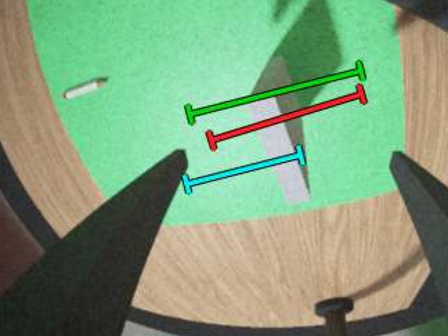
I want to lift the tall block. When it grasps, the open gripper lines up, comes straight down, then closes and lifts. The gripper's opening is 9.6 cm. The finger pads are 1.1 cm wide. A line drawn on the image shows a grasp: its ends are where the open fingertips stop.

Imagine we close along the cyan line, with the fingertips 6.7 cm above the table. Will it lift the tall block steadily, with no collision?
No
